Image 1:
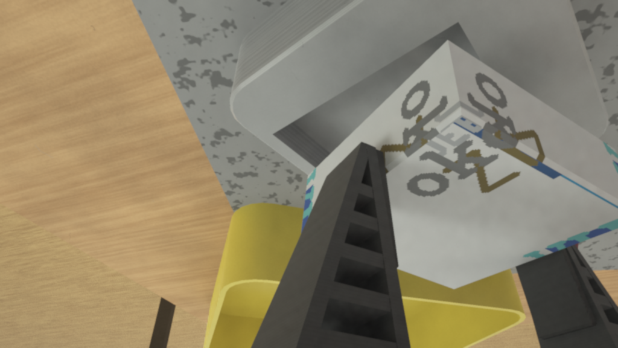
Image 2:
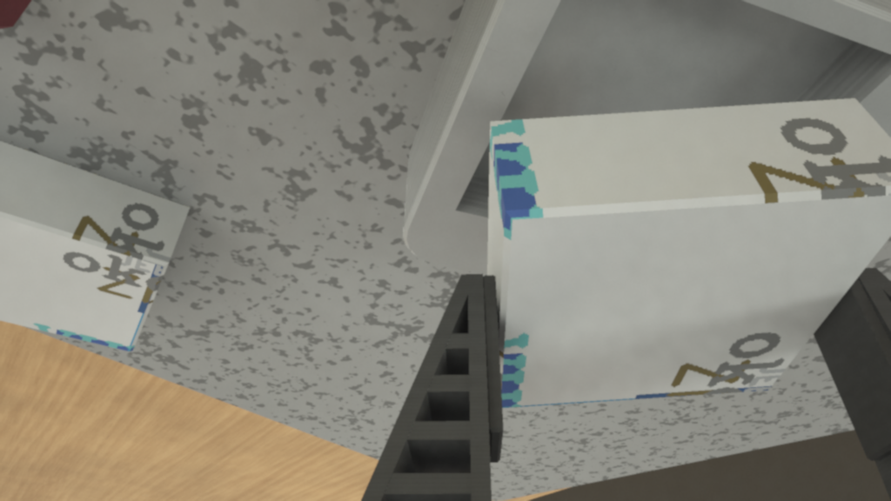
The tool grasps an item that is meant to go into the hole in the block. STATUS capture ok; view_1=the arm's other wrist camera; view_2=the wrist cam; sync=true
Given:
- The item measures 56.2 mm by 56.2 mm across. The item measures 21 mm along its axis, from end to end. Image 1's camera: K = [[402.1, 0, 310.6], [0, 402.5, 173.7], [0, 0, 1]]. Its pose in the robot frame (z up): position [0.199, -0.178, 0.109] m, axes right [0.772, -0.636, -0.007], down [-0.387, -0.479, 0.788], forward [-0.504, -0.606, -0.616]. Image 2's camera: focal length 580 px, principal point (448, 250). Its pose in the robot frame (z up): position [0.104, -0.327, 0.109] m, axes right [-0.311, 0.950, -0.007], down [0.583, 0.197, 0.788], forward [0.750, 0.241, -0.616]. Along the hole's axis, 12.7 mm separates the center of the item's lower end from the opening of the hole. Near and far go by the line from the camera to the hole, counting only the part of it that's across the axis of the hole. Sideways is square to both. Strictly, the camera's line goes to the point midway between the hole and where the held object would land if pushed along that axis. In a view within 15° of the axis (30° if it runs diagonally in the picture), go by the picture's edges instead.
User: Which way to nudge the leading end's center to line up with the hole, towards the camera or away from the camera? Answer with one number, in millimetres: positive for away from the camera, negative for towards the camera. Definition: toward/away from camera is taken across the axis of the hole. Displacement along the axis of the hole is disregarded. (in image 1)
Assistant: 4
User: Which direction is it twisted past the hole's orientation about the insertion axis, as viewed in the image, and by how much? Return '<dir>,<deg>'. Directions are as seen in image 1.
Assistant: counterclockwise,20
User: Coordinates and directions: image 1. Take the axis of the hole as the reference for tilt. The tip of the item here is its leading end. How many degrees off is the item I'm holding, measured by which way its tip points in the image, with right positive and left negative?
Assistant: 5°
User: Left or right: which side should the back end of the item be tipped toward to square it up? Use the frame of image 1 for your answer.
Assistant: Right
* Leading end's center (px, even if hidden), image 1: (446, 161)
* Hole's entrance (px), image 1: (406, 143)
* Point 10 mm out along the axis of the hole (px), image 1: (411, 169)
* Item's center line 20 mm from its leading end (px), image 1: (456, 224)
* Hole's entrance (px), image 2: (650, 145)
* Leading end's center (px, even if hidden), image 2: (634, 230)
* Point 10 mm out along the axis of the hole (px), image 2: (661, 183)
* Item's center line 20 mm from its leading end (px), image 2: (665, 317)
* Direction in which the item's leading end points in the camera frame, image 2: [-0.05, -0.75, 0.66]
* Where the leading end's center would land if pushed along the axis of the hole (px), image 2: (622, 183)
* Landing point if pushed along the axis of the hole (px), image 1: (438, 127)
